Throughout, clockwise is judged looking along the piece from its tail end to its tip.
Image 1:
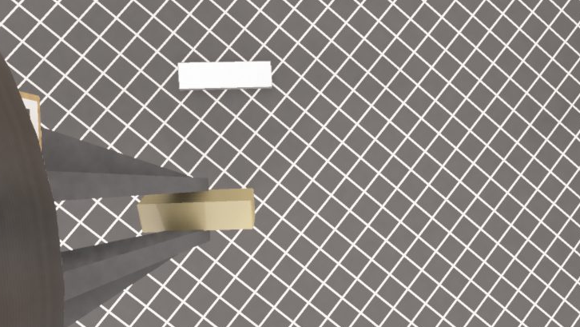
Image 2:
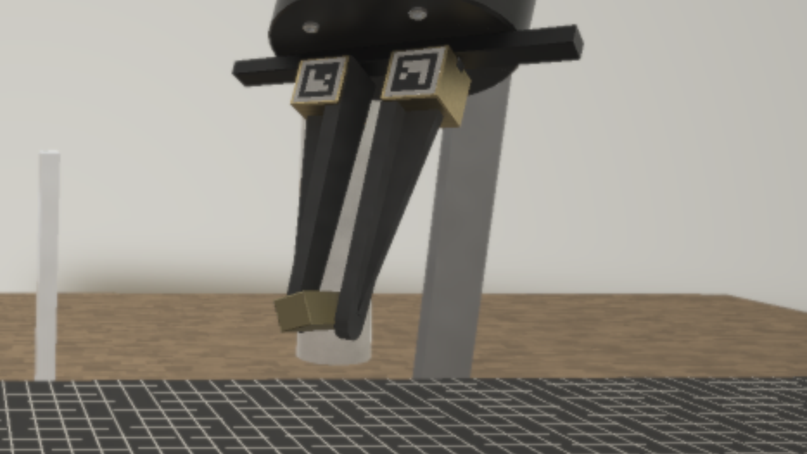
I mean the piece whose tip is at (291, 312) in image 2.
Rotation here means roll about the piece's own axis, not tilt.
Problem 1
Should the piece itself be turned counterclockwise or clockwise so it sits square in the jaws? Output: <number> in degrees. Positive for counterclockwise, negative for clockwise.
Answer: +22
